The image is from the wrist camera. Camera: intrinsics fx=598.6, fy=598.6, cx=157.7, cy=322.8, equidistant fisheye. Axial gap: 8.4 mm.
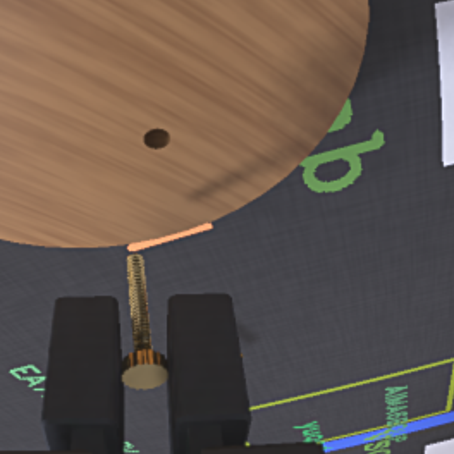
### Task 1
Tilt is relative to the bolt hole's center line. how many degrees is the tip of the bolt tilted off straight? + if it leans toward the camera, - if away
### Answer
-5.3°

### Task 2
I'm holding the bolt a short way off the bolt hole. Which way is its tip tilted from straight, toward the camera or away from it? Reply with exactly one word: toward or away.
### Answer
away

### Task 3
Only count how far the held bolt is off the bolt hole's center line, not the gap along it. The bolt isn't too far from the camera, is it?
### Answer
Yes, it is.

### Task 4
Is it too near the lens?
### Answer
No

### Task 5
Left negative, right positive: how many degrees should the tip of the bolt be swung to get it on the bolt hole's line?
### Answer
1.9°

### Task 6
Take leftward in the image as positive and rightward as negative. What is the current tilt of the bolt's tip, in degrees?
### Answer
1.9°

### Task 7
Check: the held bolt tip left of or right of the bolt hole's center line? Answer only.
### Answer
Left

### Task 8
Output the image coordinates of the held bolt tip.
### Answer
[134, 259]

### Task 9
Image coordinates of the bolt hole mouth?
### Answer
[156, 139]

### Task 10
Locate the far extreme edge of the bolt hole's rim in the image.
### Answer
[157, 149]

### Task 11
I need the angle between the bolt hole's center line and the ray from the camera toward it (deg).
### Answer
39.9°

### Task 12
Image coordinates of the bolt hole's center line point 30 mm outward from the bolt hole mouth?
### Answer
[170, 289]

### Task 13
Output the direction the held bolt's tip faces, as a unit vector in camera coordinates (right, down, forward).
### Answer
[-0.09, -0.79, 0.61]

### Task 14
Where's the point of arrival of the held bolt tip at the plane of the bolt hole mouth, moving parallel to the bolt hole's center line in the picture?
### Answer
[133, 224]

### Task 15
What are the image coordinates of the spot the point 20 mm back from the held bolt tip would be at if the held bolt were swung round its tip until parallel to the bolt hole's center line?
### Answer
[139, 357]

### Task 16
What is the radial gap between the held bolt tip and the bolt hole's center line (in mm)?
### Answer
20.9 mm
